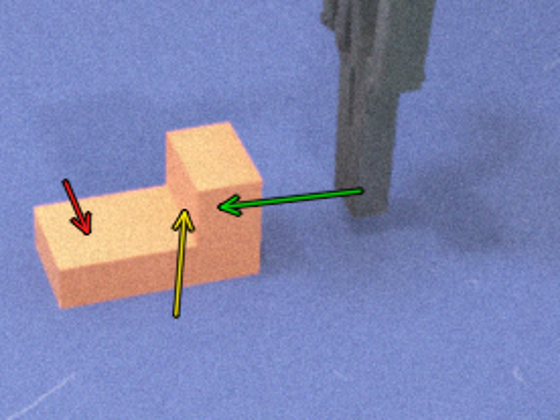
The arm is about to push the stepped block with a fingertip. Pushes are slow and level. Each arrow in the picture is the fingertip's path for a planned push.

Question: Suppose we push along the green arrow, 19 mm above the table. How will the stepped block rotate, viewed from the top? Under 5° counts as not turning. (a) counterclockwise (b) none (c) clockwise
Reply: b
